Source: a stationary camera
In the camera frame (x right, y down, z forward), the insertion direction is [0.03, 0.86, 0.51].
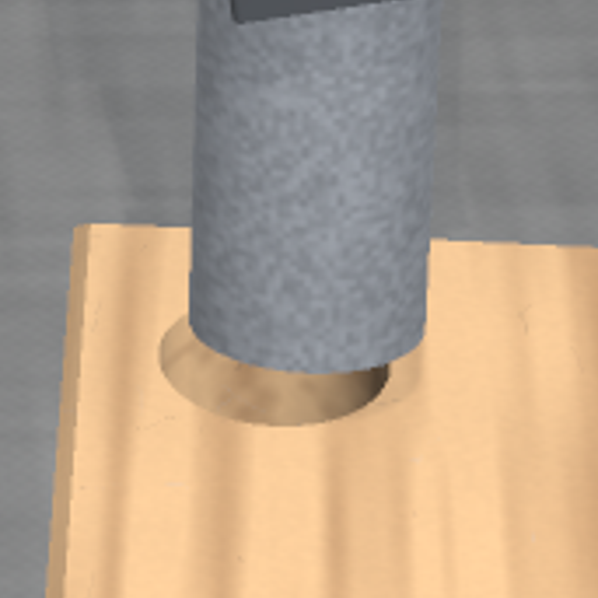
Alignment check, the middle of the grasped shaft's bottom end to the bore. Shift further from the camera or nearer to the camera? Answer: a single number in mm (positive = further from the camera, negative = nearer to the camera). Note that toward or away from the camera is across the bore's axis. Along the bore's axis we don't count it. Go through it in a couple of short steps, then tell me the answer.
Tip at (306, 322), bore at (274, 359)
Gap along the axis ≈ 7.3 mm
Pushed straight in, it lands at (300, 413)
Its miss has a component of 52.3 px nearer to the camera
Scale that way ≈ 8.63 px/mm
Offset = 52.3 / 8.63 = 6.1 mm
Answer: 6.1

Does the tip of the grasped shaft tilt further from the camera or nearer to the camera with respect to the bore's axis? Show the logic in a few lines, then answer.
If it were straight, the grasped shaft would be seen about 56° from end-on
It's seen about 65° from end-on
Its back end leans 65 - 56 = 9° further from the camera, so its tip points nearer to the camera
Answer: Nearer

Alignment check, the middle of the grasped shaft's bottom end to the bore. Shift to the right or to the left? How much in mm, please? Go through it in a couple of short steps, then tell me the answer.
Tip at (306, 322), bore at (274, 359)
Gap along the axis ≈ 7.3 mm
Pushed straight in, it lands at (300, 413)
Its miss has a component of 29.9 px to the right
Scale that way ≈ 15.18 px/mm
Offset = 29.9 / 15.18 = 2.0 mm
Answer: 2.0 mm left

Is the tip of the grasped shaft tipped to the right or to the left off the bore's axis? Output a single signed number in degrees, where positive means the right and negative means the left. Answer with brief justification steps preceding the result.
Tip at (306, 322)
10 mm back along its center line: (312, 181)
If it were straight, that would be at (314, 193)
The difference has a component of 3.5 px to the left
At about 15.78 px/mm, that's 3.5 / 15.78 = 0.2 mm
Its back end leans asin(0.2 / 10) = 1° that way, so its tip points to the right
Answer: 1

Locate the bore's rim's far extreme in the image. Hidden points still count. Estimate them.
(278, 295)
